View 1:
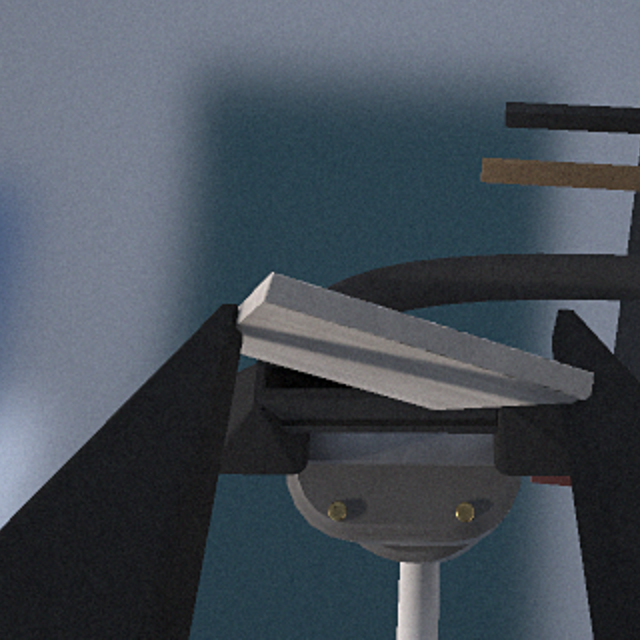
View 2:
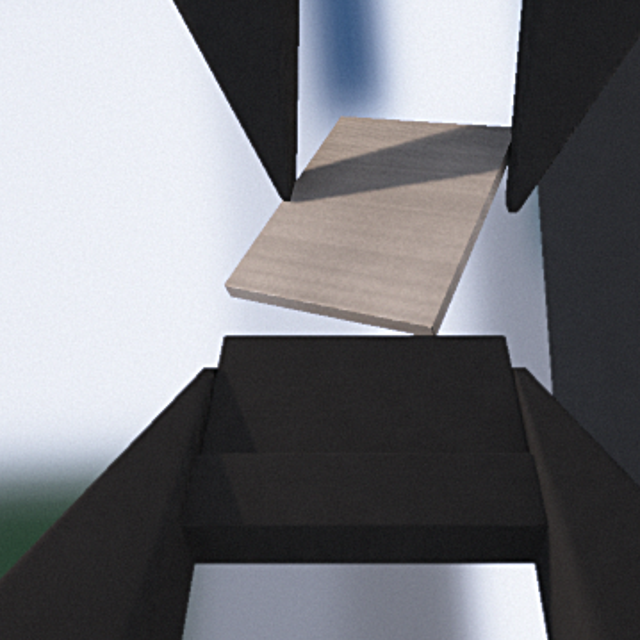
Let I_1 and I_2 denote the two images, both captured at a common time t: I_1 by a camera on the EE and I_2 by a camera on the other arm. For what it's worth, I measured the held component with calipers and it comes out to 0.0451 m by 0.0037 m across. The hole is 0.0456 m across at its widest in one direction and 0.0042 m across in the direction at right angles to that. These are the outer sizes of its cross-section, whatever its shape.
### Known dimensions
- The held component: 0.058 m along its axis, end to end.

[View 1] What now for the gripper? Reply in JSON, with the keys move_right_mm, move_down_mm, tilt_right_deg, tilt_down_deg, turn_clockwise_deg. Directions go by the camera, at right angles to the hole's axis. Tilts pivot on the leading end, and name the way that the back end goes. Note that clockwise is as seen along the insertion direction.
{"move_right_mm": 8.0, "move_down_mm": -0.5, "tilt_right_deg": -23, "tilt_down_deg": -8, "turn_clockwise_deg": -12}
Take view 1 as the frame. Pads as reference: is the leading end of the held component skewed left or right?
left
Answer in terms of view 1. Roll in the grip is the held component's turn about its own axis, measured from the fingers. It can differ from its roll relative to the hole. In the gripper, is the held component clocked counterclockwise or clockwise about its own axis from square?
clockwise
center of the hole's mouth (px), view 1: (376, 376)
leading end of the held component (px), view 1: (330, 369)
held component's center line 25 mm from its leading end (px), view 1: (366, 359)
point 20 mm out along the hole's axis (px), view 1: (365, 352)
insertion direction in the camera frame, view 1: [0.07, 0.48, 0.87]
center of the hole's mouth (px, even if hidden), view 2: (364, 351)
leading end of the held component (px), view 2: (322, 310)
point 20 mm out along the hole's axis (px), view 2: (364, 274)
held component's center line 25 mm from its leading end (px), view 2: (372, 220)
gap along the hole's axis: 9.4 mm
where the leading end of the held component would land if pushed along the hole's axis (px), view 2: (320, 349)
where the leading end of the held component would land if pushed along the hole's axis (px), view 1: (337, 379)
